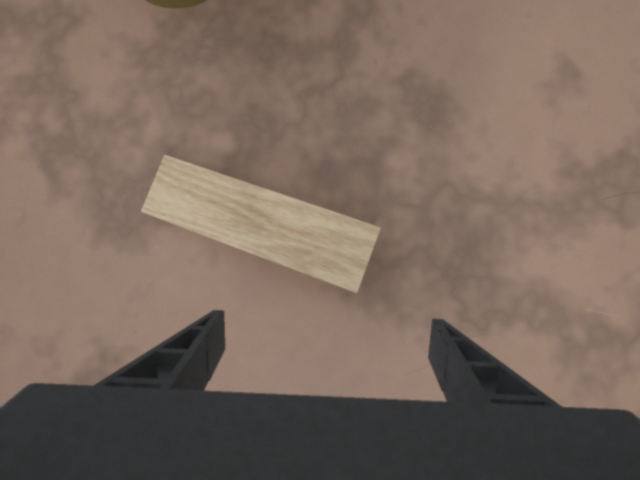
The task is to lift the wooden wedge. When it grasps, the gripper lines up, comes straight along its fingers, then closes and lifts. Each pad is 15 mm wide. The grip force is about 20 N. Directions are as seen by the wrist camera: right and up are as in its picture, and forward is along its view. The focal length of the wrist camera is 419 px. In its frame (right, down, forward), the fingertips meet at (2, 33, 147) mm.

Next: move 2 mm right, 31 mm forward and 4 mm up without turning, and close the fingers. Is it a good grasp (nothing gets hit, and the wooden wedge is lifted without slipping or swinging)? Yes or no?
No

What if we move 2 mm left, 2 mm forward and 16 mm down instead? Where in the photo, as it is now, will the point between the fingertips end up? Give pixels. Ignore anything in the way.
(321, 378)

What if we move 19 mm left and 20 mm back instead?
(264, 349)
